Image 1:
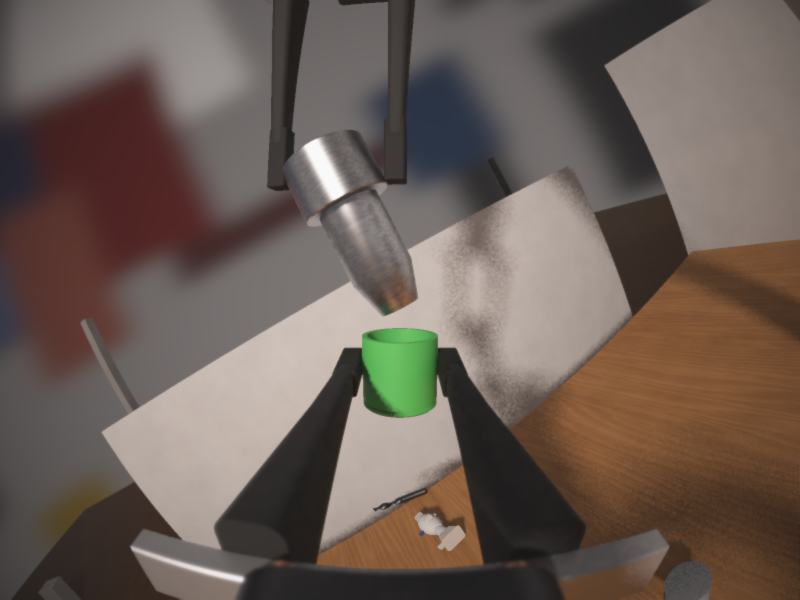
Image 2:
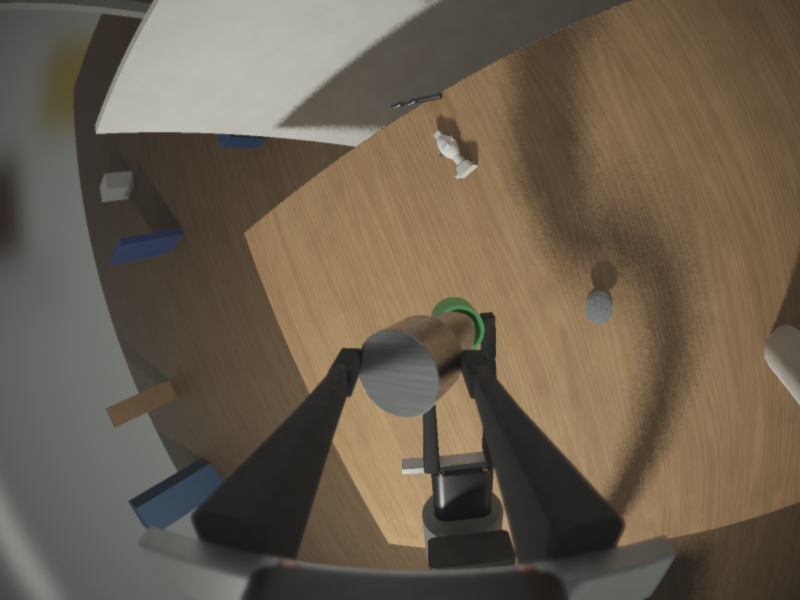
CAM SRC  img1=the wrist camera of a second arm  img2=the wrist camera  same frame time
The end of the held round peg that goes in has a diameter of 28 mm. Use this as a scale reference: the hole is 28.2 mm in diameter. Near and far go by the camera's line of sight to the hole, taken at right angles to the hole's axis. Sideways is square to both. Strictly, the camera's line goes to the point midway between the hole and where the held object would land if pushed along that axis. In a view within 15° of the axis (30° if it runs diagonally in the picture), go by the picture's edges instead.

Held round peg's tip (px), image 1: (400, 307)
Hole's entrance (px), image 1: (400, 335)
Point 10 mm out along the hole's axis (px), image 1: (400, 311)
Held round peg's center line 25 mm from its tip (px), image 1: (373, 255)
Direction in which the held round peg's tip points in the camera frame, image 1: [0.46, 0.89, 0.08]
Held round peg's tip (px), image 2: (460, 328)
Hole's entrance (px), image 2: (458, 331)
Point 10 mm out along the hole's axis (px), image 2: (460, 335)
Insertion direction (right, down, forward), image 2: [0.03, -0.19, 0.98]
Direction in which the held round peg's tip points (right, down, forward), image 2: [0.49, -0.19, 0.85]
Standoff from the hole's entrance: 1.14 cm
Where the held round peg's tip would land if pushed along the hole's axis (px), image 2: (458, 323)
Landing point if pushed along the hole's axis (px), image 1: (400, 332)
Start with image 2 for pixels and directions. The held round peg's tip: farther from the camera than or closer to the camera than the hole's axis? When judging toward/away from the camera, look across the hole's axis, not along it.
Closer
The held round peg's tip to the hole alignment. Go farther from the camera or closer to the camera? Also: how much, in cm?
0.48 cm farther
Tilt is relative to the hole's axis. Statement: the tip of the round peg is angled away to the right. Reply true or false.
true
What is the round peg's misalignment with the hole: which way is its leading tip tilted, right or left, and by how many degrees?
Right, 25 degrees
